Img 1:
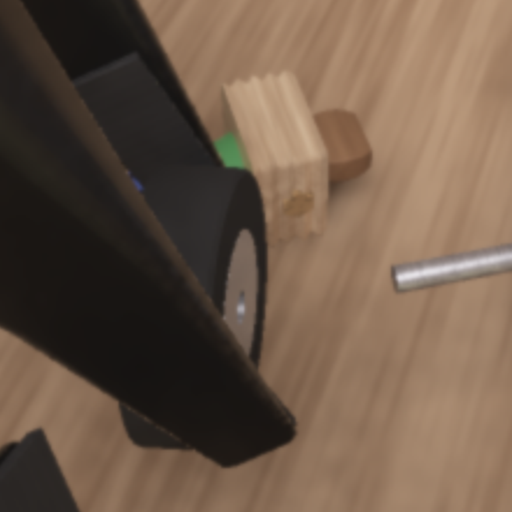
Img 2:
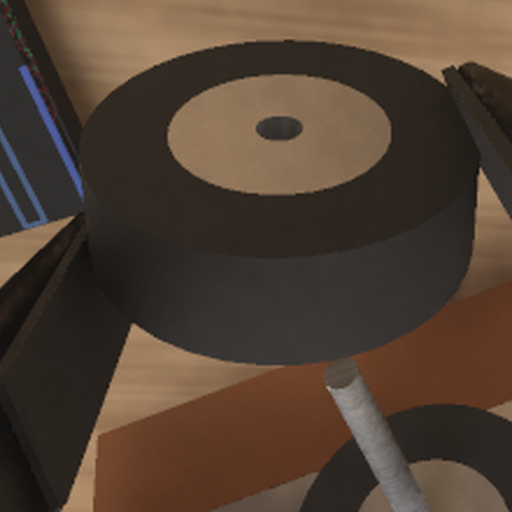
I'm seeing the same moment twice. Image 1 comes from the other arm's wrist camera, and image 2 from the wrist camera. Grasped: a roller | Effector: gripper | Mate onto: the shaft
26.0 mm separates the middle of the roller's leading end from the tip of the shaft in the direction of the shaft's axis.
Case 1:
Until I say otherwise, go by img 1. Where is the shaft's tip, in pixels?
(394, 279)
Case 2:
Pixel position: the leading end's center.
(241, 307)
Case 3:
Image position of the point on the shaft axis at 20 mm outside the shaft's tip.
(278, 302)
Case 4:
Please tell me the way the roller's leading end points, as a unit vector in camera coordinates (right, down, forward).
[1.00, 0.04, -0.07]
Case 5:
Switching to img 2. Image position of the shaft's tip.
(340, 372)
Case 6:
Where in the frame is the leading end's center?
(281, 226)
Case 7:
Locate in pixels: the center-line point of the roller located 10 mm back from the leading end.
(280, 157)
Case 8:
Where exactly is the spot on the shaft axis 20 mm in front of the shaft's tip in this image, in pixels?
(288, 272)
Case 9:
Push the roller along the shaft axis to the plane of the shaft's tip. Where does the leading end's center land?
(349, 359)
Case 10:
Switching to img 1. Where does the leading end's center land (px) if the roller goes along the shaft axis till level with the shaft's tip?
(391, 278)
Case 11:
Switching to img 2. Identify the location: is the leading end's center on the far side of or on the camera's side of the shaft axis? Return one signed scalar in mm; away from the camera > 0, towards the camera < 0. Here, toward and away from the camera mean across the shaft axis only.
1.2
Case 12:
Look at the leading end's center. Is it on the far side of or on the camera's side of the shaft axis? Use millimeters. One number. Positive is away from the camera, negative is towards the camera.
1.2
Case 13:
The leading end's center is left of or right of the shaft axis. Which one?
right
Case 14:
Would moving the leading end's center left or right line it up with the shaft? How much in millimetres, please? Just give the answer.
1.8 mm left
